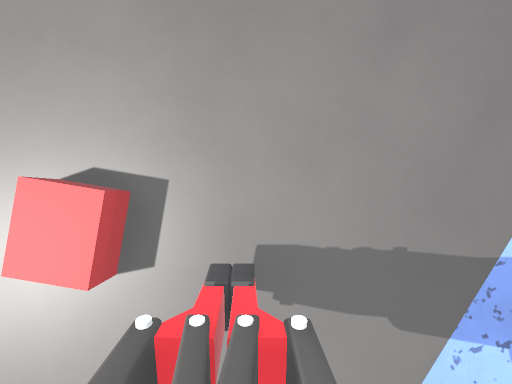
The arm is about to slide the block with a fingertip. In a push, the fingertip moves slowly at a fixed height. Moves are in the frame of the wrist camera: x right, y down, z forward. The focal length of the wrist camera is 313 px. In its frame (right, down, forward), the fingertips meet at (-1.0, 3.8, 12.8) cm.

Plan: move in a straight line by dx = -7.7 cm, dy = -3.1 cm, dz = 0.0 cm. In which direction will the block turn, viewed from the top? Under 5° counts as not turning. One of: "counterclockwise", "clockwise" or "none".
counterclockwise

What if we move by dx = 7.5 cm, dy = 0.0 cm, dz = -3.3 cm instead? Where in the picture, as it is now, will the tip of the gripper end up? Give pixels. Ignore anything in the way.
(471, 317)

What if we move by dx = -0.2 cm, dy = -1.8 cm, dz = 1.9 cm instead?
(231, 236)

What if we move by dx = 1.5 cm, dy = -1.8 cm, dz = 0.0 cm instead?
(269, 240)

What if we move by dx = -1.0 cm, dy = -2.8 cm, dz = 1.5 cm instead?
(214, 215)
